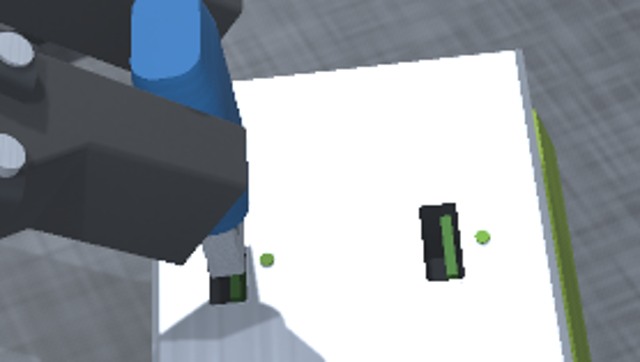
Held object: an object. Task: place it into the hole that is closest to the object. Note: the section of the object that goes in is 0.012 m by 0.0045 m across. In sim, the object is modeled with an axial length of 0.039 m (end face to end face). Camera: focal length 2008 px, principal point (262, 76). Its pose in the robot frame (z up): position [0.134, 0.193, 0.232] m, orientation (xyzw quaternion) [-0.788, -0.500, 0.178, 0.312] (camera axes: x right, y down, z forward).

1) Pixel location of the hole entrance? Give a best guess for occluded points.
(226, 264)
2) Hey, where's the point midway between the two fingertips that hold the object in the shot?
(211, 108)
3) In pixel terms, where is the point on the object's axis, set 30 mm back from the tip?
(180, 83)
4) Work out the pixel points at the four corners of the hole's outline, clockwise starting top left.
(206, 228), (244, 224), (247, 301), (208, 305)
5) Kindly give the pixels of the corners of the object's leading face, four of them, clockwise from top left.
(210, 208), (243, 203), (245, 274), (211, 279)
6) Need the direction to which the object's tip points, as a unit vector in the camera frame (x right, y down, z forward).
[0.17, 0.69, 0.71]
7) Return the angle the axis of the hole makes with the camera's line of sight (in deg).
37°
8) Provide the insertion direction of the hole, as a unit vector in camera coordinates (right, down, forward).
[0.13, 0.66, 0.74]
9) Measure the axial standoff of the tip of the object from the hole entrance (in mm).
4 mm
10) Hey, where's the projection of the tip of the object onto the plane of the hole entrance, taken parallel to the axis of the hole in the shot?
(231, 257)
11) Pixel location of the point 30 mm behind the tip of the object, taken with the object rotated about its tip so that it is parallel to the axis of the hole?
(192, 90)
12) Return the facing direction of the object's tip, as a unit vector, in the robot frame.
[0.12, 0.17, -0.98]
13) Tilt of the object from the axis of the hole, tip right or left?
Right
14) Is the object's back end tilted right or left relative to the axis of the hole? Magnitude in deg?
Left, 2°
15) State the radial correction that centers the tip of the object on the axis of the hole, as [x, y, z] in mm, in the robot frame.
[0.7, -1.0, -0.1]
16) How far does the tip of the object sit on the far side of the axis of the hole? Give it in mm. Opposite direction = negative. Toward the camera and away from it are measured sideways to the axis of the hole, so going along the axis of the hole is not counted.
1
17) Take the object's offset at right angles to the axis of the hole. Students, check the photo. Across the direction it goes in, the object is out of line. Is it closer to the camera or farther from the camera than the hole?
Farther
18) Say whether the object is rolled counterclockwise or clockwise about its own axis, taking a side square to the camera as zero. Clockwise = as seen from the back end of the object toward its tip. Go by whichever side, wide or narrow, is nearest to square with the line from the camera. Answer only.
Clockwise
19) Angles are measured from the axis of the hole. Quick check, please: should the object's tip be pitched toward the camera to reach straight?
No
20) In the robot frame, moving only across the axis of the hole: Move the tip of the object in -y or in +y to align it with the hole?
-y
